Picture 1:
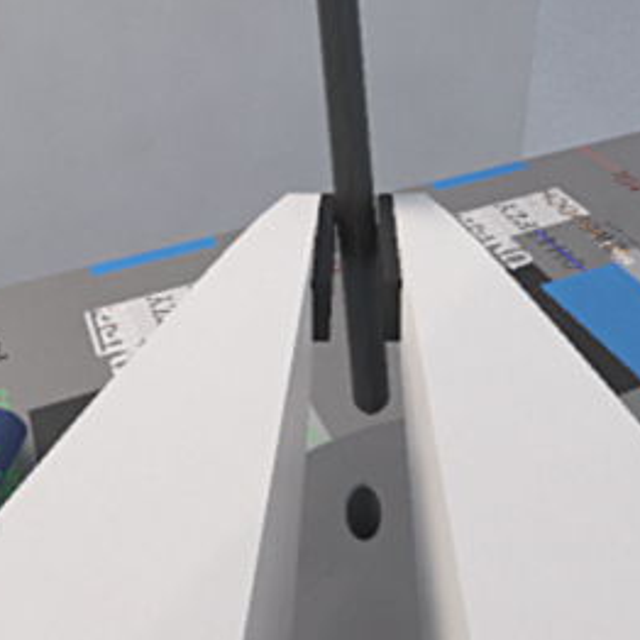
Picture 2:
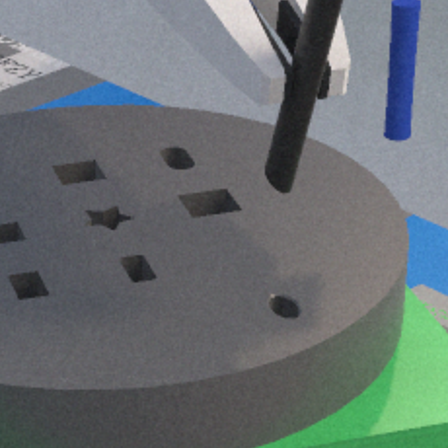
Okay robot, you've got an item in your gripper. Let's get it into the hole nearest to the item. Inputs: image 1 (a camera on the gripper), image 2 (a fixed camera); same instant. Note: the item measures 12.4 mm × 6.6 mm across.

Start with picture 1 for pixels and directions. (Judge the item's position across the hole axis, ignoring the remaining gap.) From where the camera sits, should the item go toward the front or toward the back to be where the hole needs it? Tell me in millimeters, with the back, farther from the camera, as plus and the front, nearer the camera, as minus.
+4.9 mm
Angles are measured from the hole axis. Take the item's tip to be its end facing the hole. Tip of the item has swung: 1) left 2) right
2
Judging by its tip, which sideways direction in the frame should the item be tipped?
Left
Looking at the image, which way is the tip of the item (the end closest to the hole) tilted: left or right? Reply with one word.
right
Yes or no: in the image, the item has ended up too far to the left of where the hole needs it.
No
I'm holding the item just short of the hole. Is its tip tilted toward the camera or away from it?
Toward the camera.
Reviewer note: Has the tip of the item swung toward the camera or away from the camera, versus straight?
The tip has swung 16° toward the camera.
